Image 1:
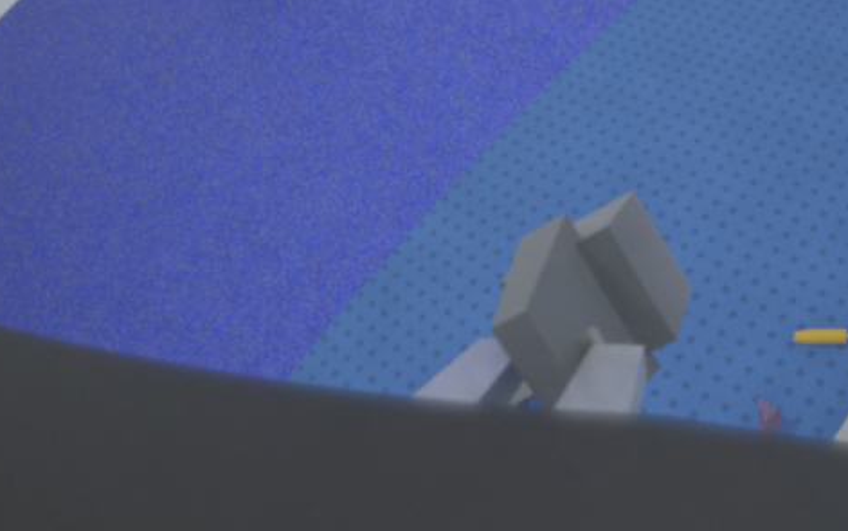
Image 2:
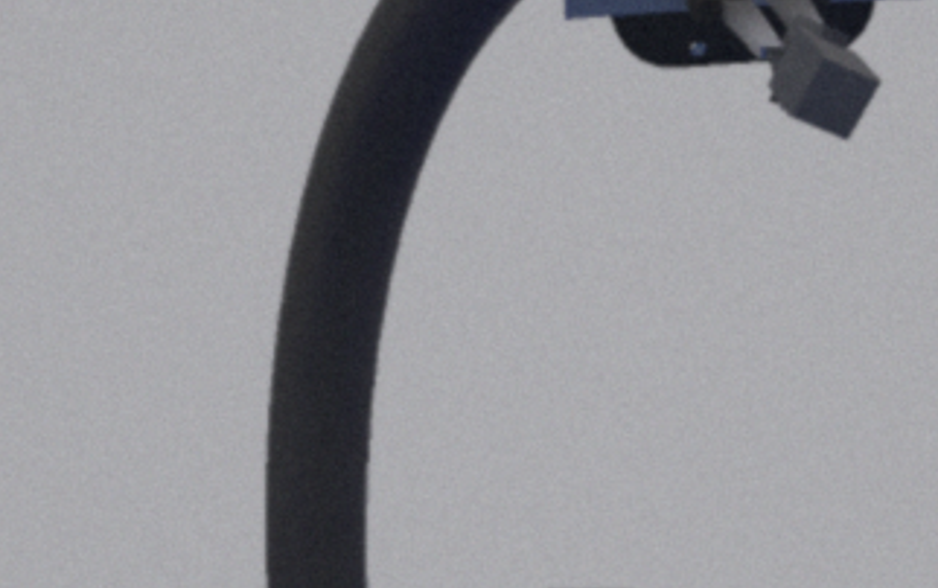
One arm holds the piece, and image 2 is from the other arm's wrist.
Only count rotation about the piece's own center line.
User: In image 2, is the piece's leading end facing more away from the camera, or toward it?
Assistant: Toward
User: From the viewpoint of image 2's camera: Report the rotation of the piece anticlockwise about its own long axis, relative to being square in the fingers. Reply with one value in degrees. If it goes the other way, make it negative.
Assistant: -28
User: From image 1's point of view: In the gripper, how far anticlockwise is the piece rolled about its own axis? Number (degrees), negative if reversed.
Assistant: 28
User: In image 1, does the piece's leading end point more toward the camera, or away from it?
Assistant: Away
